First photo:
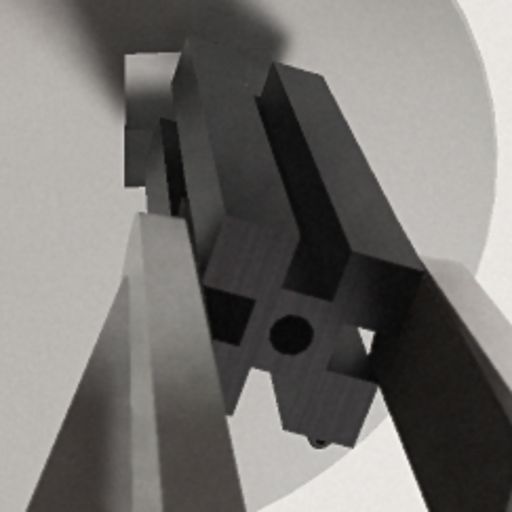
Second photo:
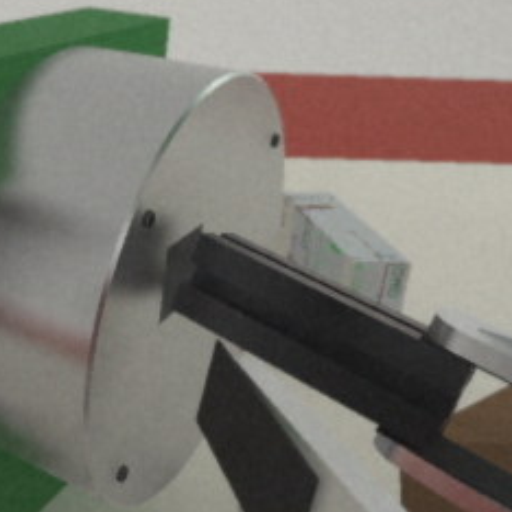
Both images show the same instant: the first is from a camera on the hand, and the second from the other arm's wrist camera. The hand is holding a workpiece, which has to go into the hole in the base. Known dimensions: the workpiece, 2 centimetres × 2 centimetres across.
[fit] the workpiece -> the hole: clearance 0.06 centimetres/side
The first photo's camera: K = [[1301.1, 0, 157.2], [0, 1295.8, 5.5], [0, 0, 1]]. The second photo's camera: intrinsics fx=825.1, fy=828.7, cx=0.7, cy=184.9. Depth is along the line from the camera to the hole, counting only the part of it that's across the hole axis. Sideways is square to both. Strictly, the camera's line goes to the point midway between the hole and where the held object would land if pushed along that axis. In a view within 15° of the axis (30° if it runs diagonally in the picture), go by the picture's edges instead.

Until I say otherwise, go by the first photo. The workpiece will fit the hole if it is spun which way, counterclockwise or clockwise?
counterclockwise

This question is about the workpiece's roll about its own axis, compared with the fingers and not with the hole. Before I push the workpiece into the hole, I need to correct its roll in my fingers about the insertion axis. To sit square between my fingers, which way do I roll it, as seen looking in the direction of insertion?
Counterclockwise

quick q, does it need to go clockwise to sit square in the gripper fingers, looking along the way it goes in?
no

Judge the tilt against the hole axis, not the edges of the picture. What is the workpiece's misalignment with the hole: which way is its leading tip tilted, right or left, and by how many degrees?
Right, 6 degrees

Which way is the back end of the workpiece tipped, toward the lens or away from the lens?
Toward the lens

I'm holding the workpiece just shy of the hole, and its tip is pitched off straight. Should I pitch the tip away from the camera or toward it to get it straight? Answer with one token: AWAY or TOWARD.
TOWARD

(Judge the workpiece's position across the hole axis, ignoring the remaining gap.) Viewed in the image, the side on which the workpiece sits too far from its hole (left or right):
Right

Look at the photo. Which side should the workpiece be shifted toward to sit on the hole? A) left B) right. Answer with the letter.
A

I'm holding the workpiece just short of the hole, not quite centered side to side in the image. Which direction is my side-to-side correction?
Leftward.
